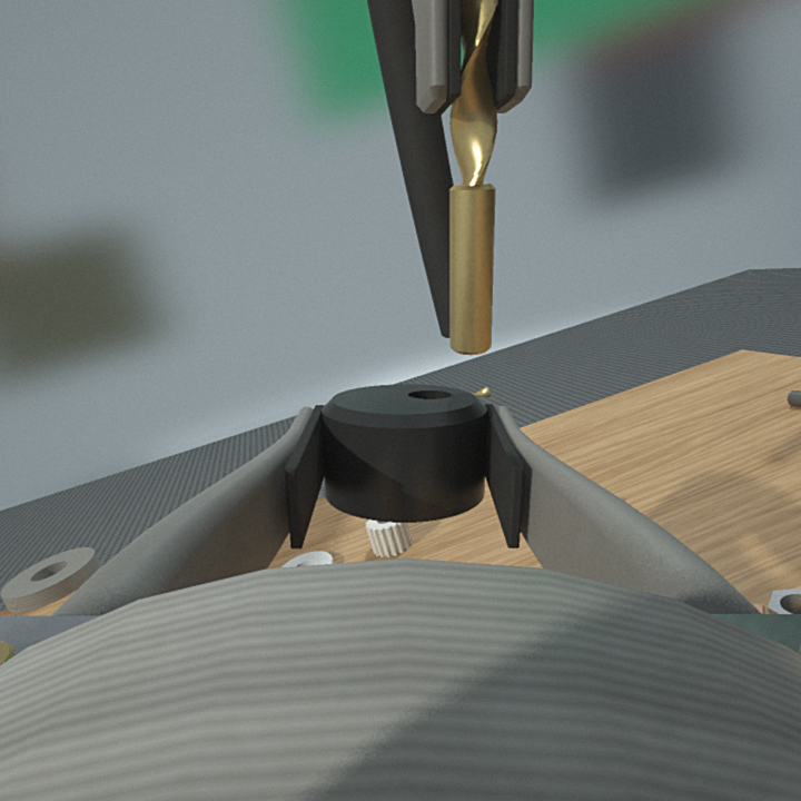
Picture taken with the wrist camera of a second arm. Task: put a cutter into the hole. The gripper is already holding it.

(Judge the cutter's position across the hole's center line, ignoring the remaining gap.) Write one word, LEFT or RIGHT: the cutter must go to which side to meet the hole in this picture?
LEFT

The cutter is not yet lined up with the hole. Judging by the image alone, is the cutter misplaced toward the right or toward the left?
Toward the right

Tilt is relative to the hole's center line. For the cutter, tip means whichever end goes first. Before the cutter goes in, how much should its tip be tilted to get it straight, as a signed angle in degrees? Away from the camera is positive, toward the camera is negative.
-11°

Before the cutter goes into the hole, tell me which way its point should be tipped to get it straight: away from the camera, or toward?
Toward

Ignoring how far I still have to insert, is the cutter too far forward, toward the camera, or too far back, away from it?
It's too far back.

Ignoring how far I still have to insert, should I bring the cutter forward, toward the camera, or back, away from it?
I should bring it forward.
